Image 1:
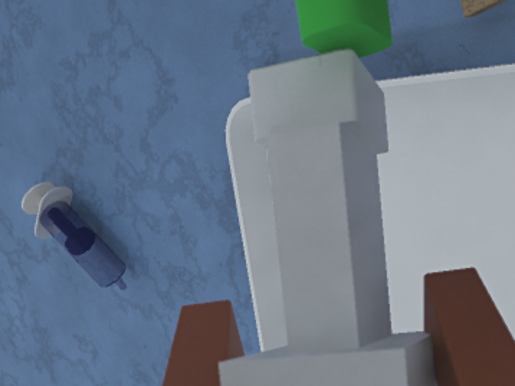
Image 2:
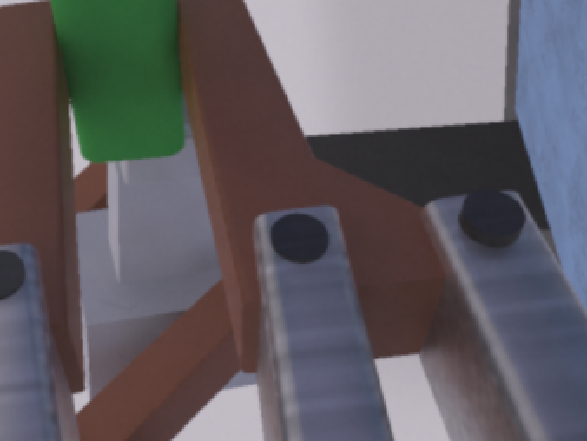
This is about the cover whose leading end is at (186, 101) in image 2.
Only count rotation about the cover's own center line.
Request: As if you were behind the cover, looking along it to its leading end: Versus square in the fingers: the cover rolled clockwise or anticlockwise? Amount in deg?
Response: Anticlockwise, 16°
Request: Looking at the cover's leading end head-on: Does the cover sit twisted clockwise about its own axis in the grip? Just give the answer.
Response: Yes
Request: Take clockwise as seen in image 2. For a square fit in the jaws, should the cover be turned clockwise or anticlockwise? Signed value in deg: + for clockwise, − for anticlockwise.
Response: -16
